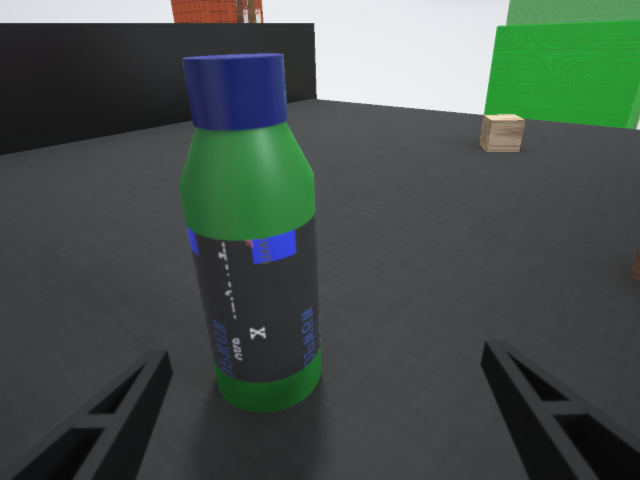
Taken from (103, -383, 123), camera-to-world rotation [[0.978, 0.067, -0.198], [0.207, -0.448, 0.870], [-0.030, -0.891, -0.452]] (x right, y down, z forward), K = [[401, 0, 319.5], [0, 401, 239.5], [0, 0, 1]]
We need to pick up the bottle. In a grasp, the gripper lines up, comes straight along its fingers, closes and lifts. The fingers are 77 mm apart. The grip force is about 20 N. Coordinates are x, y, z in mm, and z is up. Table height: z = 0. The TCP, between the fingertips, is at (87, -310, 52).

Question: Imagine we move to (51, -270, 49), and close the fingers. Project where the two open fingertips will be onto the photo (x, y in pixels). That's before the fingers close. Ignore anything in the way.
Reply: (141, 275) and (358, 269)

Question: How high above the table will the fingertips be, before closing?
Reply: 49 mm

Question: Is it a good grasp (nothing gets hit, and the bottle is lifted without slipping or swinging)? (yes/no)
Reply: yes

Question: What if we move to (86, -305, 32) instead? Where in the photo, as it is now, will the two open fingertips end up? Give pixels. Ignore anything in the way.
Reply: (193, 402) and (468, 394)

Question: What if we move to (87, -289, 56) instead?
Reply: (206, 301) and (474, 293)

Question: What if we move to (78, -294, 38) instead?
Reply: (182, 357) and (438, 349)

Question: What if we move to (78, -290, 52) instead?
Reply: (182, 308) and (443, 301)

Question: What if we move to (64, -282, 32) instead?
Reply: (166, 341) and (392, 334)

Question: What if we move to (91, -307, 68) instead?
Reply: (181, 303) and (512, 293)

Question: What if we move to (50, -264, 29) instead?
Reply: (161, 312) and (358, 306)

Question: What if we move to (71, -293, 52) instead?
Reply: (153, 313) and (417, 305)
